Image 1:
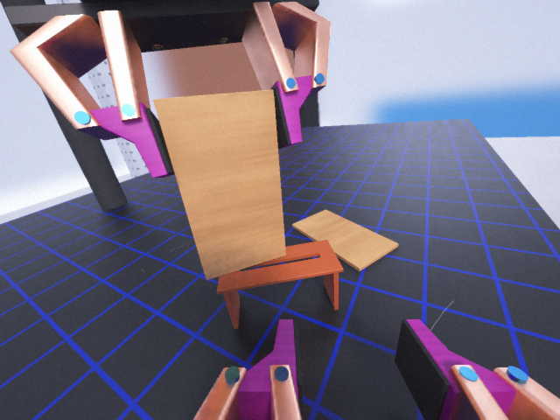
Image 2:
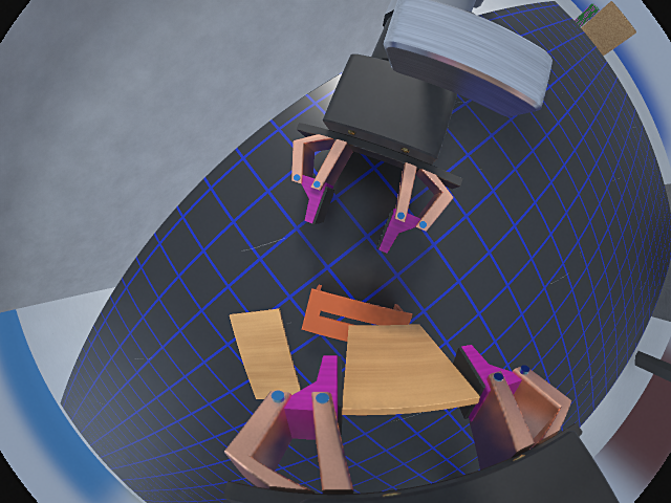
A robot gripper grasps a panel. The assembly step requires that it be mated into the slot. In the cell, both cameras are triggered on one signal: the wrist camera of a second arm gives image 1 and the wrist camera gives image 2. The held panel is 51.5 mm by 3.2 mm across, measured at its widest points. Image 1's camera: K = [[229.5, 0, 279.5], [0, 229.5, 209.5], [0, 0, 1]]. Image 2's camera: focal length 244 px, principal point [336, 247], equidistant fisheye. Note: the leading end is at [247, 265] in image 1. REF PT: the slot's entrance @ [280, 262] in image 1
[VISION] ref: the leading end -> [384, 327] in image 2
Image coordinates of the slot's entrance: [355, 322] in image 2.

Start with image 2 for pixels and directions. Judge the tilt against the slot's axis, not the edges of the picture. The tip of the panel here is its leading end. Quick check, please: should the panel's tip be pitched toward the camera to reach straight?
Yes

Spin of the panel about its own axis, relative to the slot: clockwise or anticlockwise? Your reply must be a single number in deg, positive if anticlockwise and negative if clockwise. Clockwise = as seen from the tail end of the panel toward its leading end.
+15

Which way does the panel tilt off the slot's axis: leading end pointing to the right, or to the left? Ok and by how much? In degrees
Right, 2°

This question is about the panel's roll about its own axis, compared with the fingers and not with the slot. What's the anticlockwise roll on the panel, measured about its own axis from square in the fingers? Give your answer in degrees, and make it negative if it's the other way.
0

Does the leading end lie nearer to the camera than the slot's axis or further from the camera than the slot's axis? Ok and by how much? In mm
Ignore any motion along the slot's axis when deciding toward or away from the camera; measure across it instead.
Further, 8 mm

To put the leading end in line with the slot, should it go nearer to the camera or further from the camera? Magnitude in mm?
Nearer, 8 mm
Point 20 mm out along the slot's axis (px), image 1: [276, 236]
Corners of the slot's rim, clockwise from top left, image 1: [240, 266], [318, 253], [320, 257], [240, 271]
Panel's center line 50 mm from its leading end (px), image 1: [234, 193]
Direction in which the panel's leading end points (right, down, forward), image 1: [0.07, 0.88, 0.46]
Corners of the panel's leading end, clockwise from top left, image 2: [348, 325], [419, 324], [418, 328], [348, 329]
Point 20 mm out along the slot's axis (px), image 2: [356, 332]
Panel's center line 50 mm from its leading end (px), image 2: [395, 356]
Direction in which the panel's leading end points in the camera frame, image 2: [0.07, 0.00, 1.00]
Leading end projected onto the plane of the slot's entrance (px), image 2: [383, 325]
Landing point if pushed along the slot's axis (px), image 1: [248, 270]
